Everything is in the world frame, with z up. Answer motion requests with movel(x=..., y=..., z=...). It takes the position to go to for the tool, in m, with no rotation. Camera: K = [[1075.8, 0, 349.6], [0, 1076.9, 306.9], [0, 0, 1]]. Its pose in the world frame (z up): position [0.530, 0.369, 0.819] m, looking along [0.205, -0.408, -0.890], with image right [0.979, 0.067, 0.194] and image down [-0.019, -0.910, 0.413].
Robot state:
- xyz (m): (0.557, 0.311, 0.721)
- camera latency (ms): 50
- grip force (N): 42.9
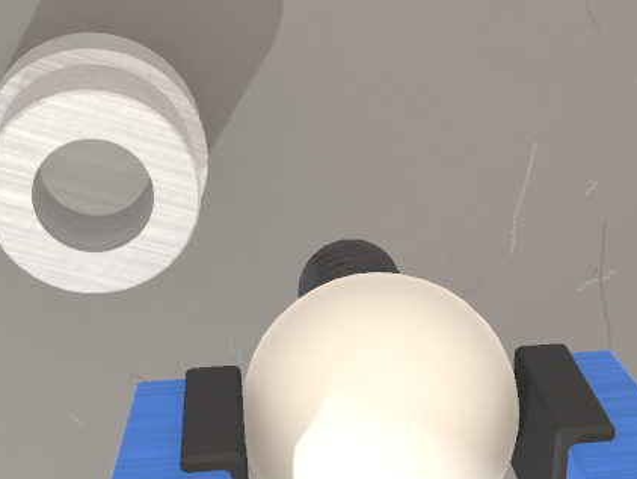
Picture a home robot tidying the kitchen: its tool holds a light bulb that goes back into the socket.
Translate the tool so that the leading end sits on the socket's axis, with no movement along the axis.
movel(x=0.524, y=0.322, z=0.721)
